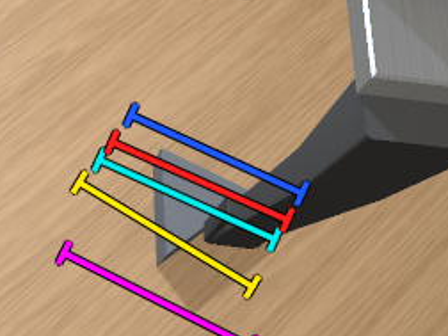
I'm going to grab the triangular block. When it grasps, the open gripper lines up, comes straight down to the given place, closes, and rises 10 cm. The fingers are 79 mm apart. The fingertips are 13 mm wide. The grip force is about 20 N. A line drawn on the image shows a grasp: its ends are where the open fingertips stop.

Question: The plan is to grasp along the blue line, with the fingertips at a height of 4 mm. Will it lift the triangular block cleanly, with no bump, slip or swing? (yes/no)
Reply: no
